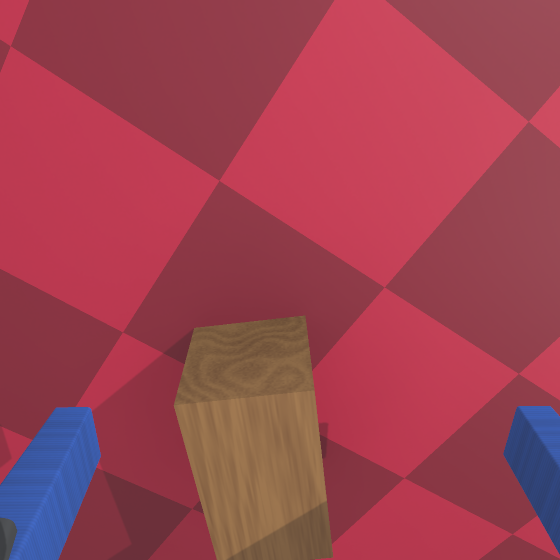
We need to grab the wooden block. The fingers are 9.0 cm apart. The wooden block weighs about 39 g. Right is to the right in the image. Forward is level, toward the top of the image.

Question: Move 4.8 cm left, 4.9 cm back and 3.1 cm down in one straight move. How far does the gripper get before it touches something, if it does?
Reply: About 5.8 cm

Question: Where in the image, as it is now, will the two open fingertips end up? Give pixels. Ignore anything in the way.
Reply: (2, 482) and (286, 480)

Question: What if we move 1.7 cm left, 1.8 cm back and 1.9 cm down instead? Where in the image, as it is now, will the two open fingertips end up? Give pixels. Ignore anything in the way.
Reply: (64, 433) and (400, 432)
